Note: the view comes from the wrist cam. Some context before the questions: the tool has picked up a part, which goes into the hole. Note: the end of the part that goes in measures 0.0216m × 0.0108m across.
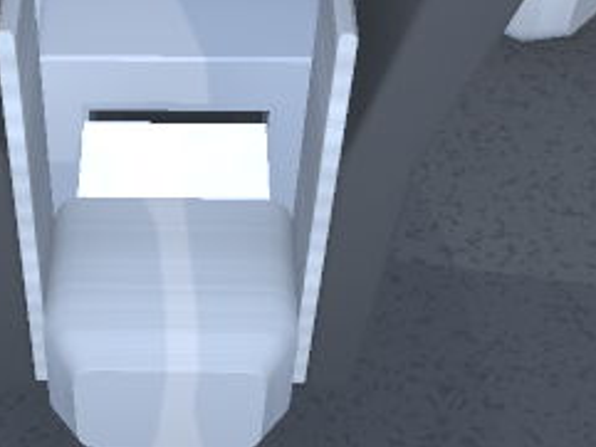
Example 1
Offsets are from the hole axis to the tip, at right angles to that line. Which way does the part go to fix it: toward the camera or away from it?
Away from the camera, 3.3 mm.
